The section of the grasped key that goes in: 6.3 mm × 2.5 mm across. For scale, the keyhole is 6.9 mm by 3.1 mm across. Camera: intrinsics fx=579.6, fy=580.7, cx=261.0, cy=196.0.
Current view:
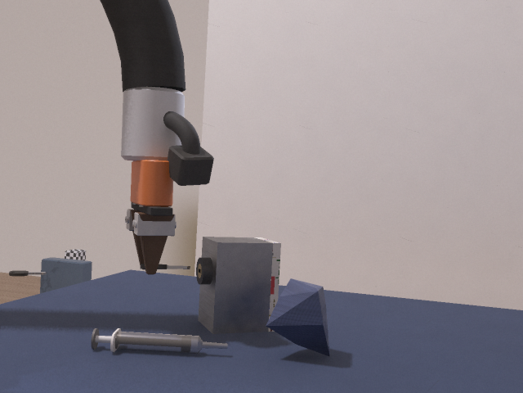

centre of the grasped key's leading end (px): [189, 267]
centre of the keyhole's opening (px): [199, 270]
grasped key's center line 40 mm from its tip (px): [142, 266]
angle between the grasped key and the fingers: 87.8°
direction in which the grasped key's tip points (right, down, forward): [0.94, 0.07, 0.34]
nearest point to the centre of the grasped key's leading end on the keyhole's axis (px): [191, 270]
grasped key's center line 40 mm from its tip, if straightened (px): [142, 267]
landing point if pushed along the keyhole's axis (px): [198, 267]

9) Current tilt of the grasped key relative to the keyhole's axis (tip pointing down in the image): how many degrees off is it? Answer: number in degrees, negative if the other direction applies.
1.5

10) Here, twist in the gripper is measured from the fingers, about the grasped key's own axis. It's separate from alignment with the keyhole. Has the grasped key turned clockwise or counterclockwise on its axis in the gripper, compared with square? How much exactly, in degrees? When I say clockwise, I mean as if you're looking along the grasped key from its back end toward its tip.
Hard to tell from this view: somewhere between 41.0° clockwise and 21.0° counterclockwise. I'd look again from closer, or from another side.

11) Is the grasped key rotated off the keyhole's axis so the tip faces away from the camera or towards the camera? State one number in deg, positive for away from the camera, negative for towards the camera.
-1.0

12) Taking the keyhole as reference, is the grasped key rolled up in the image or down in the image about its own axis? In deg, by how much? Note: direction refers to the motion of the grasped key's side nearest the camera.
Unclear from this view: somewhere between 30.0° up and 32.0° down. A closer look or another angle would help.

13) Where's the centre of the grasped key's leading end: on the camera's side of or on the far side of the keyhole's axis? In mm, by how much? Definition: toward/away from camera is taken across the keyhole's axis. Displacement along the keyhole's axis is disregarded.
Can't tell exactly from this view: somewhere between 0 mm and 14 mm to the far side. A closer look or another angle would help.
